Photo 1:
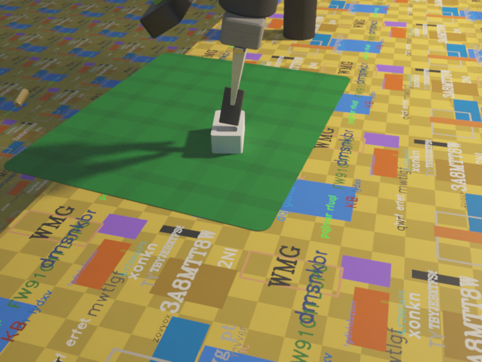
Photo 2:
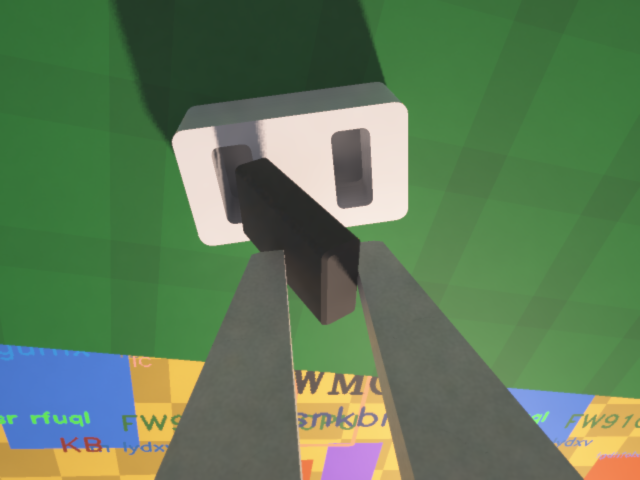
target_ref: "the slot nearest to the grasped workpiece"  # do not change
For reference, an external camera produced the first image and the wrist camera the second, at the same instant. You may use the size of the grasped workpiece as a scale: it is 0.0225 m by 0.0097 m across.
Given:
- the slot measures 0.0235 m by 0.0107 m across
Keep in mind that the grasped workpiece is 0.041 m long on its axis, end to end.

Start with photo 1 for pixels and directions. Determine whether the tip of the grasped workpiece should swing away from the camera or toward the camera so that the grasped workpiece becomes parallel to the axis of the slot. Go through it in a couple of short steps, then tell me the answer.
If it were straight, the grasped workpiece would be seen about 62° from end-on
It's seen about 89° from end-on
Its tail end leans 89 - 62 = 27° away from the camera, so its tip points toward the camera
So: Away

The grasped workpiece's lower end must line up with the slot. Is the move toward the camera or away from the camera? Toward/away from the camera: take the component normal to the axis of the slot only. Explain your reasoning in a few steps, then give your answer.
Photo 1: tip at [228, 124], slot at [227, 129]
Photo 2: tip at [254, 196], slot at [238, 186]
Let g be the gap along the axis, d the offset away from photo 1's camera, and s the offset to the right in photo 1
s ≈ 2.0 mm
In photo 1 it looks 5.7 mm out along the axis: 0.88 g + 0.48 d = 5.7
In photo 2 it looks 4.5 mm across the axis (right is positive): 0.92 d + 0.39 s = 4.5
Solving: g = 4.3 mm, d = 4.0 mm
So: Toward

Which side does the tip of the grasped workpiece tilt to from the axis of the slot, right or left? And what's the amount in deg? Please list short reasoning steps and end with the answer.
Tip at [228, 124]
20 mm back along its center line: [231, 106]
If it were straight, that would be at [228, 108]
The difference has a component of 3.8 px right
At about 0.89 px/mm, that's 3.8 / 0.89 = 4.3 mm
Its tail end leans asin(4.3 / 20) = 12° that way, so its tip points left
So: Left, 12 degrees

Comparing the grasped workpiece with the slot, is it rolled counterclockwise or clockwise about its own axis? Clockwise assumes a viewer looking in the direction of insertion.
Clockwise

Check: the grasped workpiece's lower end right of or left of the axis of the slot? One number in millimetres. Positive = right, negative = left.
2.0
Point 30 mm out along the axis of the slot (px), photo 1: [226, 105]
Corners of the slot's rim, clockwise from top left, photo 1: [217, 127], [237, 127], [237, 131], [216, 131]
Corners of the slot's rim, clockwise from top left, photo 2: [209, 148], [249, 143], [264, 219], [228, 225]
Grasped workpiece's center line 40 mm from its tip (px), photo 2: [340, 284]
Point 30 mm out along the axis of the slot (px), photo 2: [231, 243]
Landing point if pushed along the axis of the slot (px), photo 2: [254, 189]
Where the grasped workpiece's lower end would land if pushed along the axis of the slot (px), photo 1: [228, 127]
